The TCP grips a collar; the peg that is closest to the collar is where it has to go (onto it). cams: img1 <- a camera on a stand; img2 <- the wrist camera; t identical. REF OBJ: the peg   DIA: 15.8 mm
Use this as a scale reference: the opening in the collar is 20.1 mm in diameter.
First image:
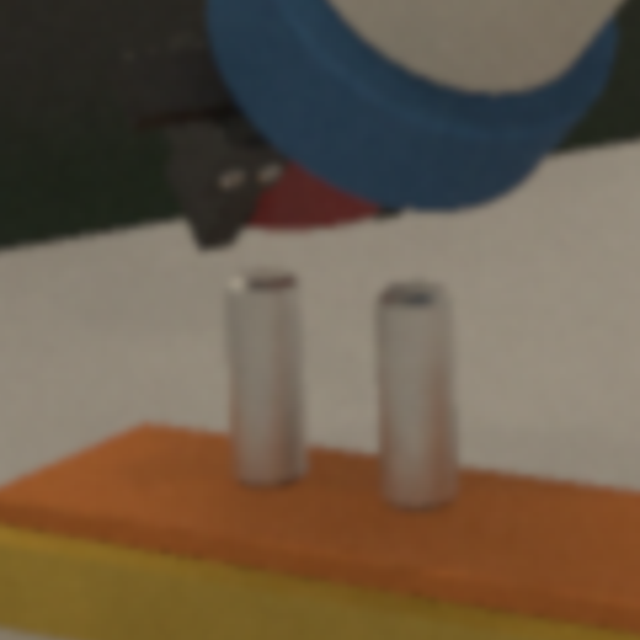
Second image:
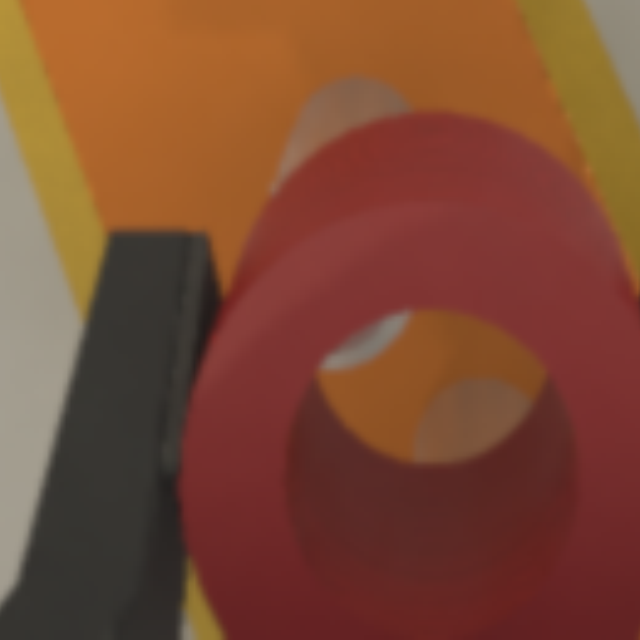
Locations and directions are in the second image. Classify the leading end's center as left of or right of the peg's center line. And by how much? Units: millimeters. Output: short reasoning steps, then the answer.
Leading end at x=431, y=329, peg at x=331, y=282
Gap along the axis ≈ 11.2 mm
Pushed straight on, it lands at x=431, y=276
Its miss has a component of 99.5 px right
Scale that way ≈ 11.0 px/mm
Offset = 99.5 / 11.0 = 9.0 mm
So: Right, 9.0 mm
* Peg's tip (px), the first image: x=263, y=273
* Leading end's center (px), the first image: x=297, y=212
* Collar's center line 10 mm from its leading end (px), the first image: x=297, y=165
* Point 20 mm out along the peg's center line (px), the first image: x=260, y=176
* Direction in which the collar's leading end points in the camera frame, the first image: [0.01, 1.00, 0.06]
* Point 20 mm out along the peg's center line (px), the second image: x=311, y=386
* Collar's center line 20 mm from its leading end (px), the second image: x=431, y=467
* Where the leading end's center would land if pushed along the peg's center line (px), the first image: x=299, y=265
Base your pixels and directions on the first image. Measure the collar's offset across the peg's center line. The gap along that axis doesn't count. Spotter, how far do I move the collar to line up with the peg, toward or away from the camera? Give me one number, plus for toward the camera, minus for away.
+5.2 mm
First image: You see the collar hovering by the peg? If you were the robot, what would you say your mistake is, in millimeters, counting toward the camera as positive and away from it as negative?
-5.2 mm
